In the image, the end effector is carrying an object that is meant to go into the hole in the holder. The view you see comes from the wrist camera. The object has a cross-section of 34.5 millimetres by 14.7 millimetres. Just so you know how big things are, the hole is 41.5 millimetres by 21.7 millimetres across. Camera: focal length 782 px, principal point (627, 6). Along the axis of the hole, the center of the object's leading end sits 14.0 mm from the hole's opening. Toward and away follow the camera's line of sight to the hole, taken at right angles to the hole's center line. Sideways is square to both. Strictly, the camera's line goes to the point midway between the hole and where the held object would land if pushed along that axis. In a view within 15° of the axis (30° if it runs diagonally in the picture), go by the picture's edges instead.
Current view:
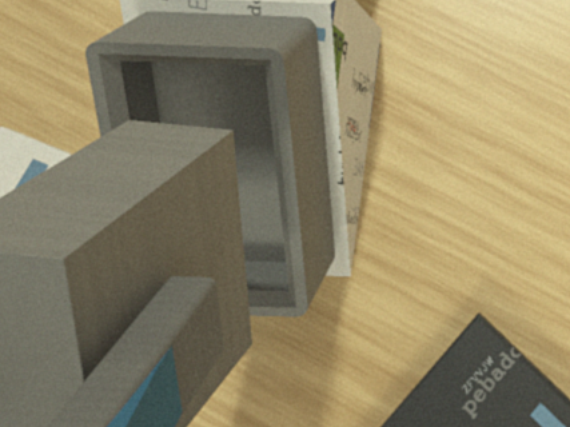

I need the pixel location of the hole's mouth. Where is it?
(203, 188)

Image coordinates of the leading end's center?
(193, 236)

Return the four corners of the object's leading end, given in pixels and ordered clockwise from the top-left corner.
(129, 120), (233, 130), (252, 343), (157, 332)

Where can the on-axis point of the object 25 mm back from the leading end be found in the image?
(54, 362)

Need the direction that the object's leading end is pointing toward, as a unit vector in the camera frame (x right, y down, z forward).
[0.08, -0.28, 0.96]

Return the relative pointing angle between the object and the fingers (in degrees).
7°

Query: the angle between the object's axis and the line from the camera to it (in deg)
45°

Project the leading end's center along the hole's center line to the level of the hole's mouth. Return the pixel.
(237, 183)

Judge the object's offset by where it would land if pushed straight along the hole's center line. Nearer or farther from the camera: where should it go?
farther

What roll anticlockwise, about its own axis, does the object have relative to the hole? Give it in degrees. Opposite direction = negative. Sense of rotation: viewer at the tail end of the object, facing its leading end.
-1

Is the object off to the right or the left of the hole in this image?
The right

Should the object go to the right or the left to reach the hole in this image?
The left

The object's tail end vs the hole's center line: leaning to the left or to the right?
left

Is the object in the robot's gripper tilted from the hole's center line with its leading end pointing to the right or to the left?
right
